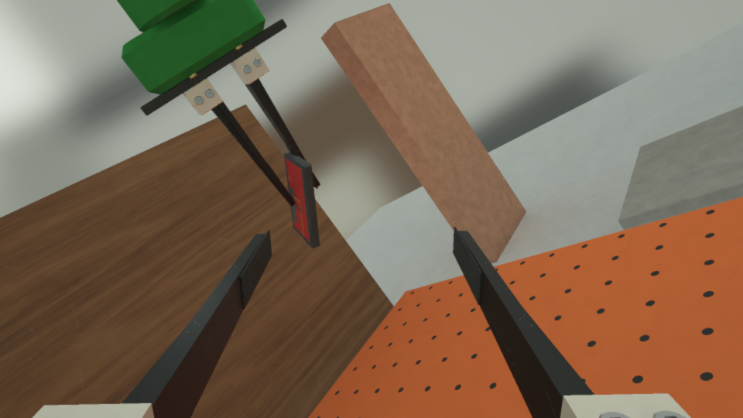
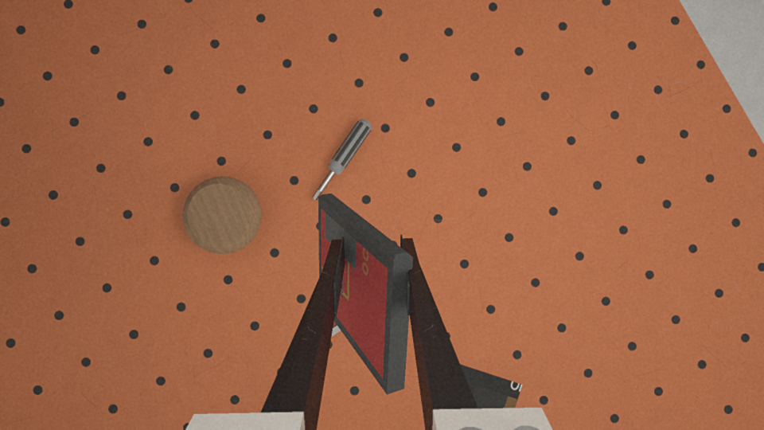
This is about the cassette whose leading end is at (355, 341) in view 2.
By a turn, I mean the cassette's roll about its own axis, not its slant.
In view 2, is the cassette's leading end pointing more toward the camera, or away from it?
Away
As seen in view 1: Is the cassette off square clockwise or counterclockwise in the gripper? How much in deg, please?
Clockwise, 26°
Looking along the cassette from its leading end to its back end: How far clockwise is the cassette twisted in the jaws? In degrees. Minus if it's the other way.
26
